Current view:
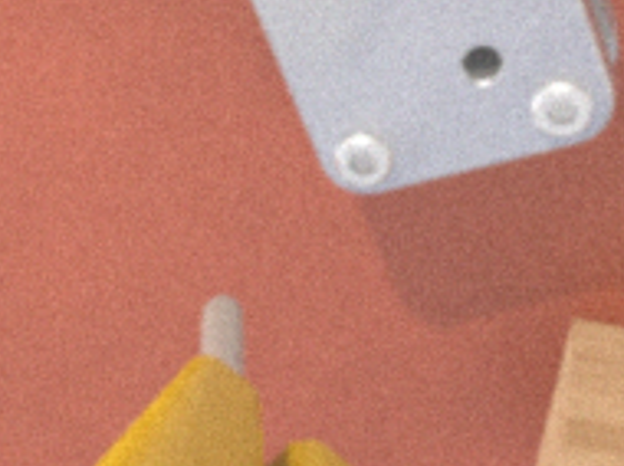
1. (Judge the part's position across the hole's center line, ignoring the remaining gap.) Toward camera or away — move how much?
19.0 mm toward the camera.
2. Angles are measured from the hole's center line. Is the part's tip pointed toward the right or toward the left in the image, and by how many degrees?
Toward the left, 7°
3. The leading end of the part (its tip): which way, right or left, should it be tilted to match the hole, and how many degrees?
Right, 7°
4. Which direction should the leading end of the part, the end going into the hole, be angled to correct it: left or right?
right
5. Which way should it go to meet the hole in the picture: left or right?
Right
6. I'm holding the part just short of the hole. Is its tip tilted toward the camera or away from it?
Away from the camera.
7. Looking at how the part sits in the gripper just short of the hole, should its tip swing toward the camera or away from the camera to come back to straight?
Its tip should swing 19° toward the camera.
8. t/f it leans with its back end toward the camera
true
